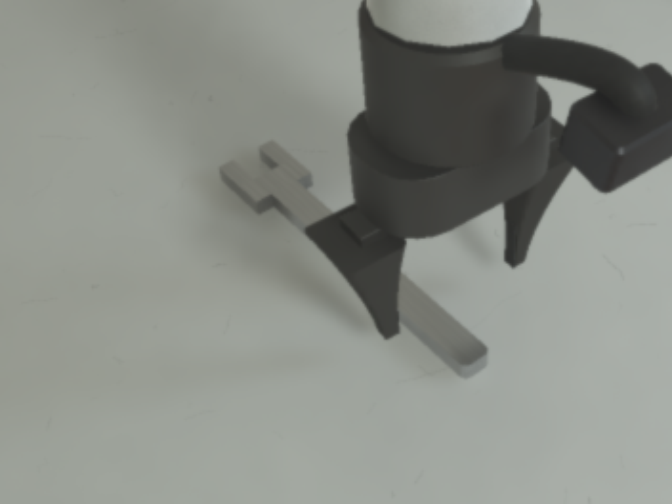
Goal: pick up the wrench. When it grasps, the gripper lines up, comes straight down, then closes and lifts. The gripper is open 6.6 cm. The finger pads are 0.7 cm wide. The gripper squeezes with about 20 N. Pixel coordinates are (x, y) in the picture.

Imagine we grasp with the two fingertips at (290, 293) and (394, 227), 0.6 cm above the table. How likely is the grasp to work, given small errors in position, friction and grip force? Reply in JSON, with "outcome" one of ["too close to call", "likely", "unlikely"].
{"outcome": "too close to call"}
